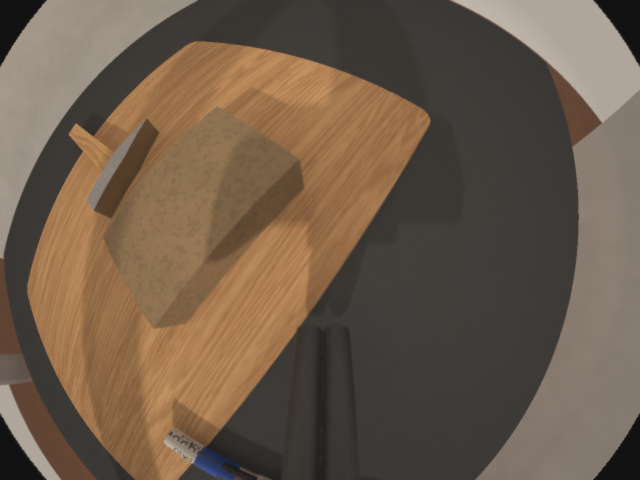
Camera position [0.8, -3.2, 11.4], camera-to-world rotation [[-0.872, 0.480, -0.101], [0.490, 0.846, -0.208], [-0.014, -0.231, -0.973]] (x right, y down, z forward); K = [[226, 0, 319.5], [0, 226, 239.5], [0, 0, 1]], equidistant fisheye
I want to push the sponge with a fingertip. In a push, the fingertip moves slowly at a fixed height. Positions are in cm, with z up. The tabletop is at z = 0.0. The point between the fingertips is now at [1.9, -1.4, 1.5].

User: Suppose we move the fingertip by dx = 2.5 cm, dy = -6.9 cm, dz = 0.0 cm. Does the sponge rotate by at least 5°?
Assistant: No
